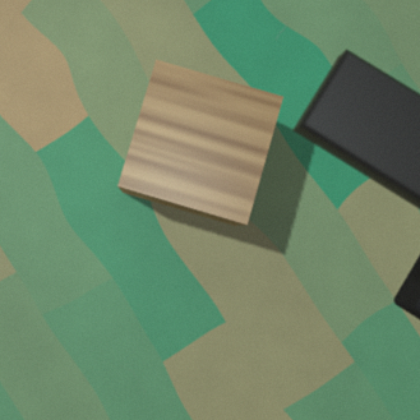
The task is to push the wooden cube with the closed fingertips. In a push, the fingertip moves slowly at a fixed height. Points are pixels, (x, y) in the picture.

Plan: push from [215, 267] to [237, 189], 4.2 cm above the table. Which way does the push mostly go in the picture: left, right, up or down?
up

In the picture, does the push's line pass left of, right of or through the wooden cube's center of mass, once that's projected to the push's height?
Right of it

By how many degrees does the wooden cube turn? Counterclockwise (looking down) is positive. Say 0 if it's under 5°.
24
